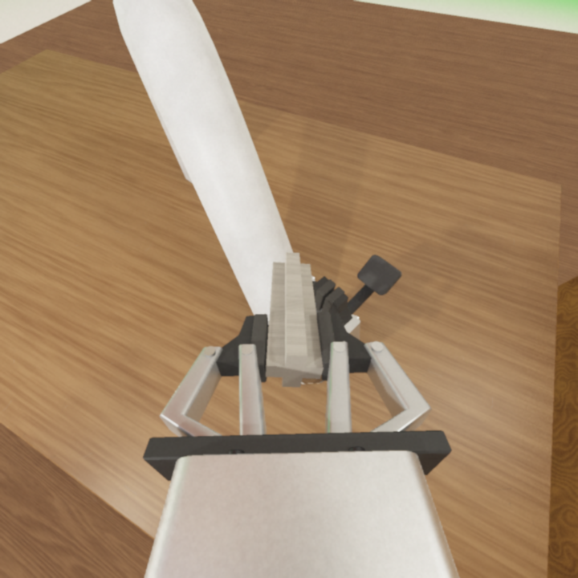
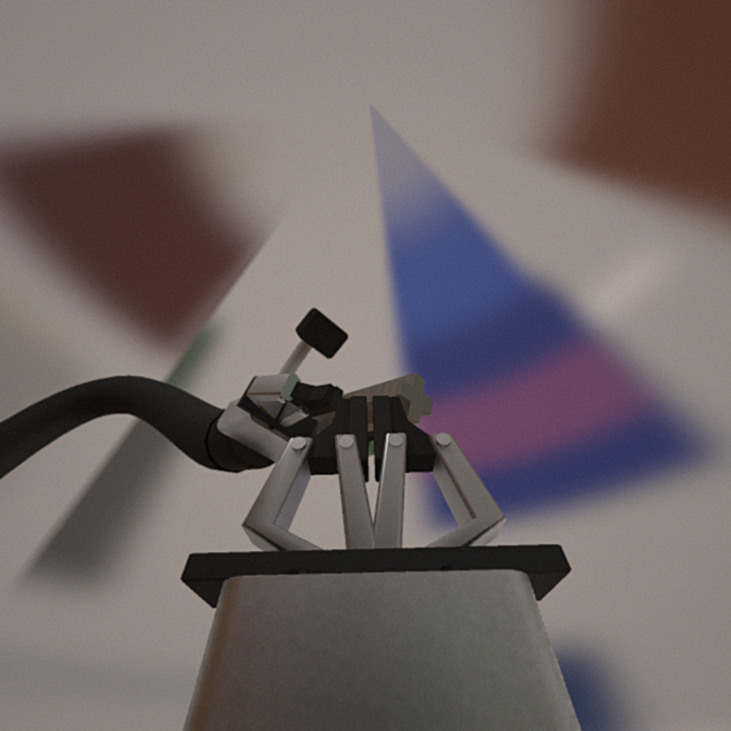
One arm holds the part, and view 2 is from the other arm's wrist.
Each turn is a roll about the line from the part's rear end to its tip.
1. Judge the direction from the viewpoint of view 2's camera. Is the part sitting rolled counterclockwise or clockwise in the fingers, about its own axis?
counterclockwise

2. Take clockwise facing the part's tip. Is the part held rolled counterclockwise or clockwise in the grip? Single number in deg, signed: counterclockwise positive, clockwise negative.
6.8

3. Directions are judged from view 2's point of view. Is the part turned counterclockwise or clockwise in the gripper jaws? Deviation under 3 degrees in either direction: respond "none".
counterclockwise

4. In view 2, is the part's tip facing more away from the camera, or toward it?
toward
